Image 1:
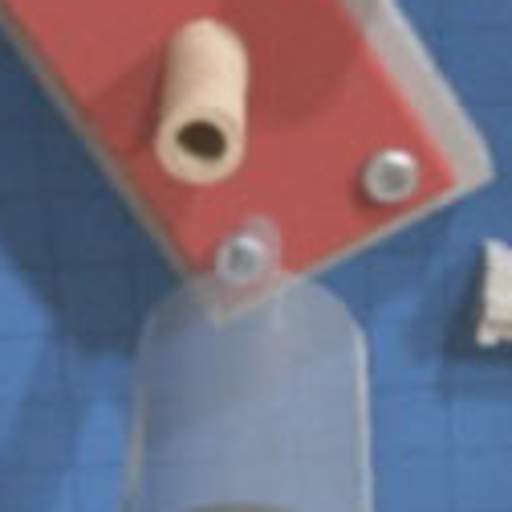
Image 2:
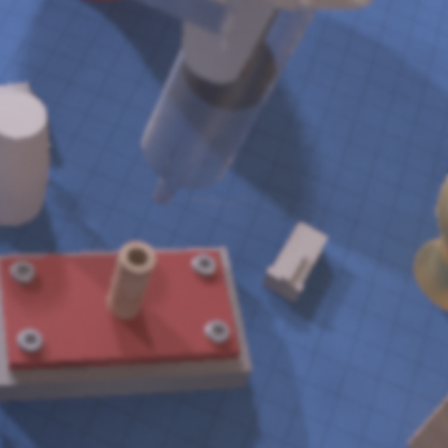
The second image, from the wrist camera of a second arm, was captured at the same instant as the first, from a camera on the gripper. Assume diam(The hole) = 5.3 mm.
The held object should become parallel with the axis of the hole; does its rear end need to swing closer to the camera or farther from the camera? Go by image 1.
closer
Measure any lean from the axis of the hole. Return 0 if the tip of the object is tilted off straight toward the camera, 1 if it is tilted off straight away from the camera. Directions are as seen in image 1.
0
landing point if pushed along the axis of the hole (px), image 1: (256, 149)
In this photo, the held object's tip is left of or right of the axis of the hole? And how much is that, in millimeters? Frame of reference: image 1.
6 mm right
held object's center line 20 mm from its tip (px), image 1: (251, 372)
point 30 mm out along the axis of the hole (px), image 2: (159, 179)
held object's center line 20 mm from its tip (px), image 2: (187, 147)
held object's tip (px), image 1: (255, 232)
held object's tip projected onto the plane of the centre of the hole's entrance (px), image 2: (149, 240)
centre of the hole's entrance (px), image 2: (137, 256)
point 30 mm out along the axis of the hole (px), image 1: (189, 298)
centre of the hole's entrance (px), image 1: (200, 144)
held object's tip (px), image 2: (161, 198)
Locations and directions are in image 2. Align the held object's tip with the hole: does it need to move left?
yes
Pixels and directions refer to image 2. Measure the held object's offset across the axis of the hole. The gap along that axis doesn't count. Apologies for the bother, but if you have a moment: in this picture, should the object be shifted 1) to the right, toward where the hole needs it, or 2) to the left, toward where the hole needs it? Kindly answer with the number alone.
2
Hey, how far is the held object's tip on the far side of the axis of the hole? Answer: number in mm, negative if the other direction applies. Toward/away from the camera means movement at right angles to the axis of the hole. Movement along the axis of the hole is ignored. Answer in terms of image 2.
5
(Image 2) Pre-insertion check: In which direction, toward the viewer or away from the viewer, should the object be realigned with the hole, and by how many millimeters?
Toward the viewer, 5 mm
